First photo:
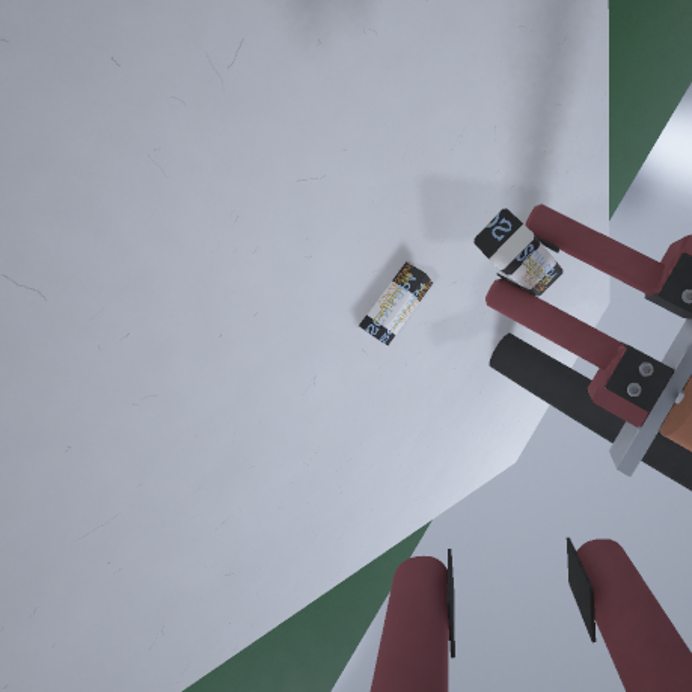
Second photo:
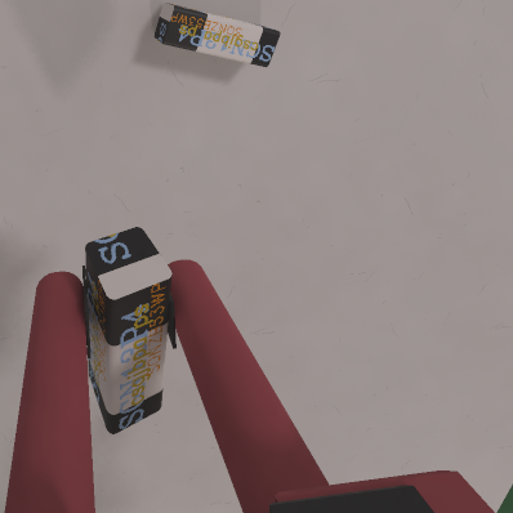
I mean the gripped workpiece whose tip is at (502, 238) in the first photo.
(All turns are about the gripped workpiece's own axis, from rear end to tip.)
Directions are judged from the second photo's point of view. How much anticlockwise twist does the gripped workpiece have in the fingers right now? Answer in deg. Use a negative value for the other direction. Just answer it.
17.0
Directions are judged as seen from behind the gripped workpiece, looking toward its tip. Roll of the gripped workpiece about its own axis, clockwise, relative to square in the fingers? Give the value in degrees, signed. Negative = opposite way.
-17.0
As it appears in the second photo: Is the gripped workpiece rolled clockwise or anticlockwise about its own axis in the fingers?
anticlockwise
